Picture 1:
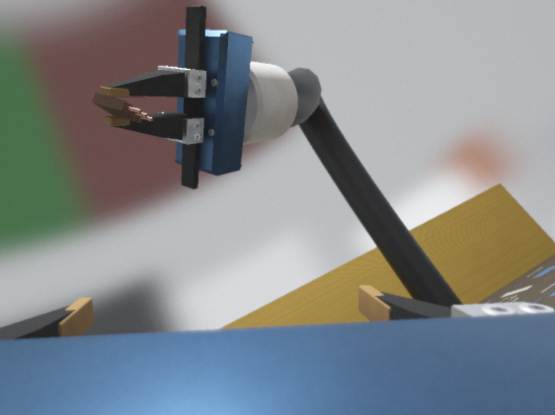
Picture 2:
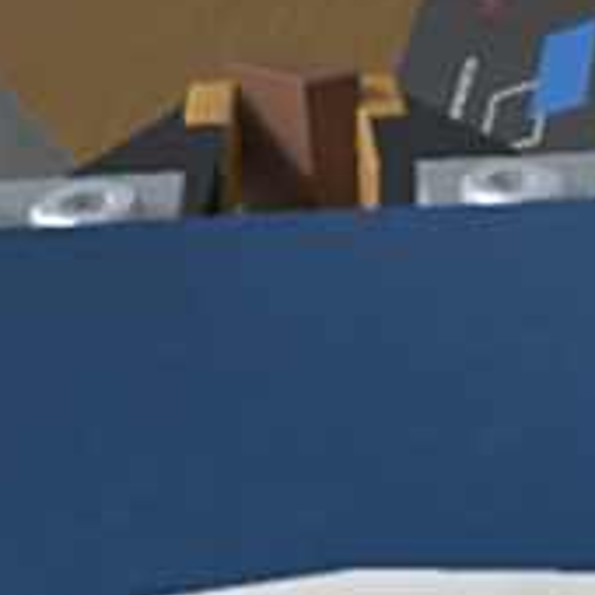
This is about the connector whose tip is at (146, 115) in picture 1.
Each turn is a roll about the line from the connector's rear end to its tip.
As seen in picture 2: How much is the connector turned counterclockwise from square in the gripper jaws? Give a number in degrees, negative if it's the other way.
29
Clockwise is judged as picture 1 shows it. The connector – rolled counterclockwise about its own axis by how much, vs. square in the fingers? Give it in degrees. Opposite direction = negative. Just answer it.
-29
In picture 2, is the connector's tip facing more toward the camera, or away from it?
Away
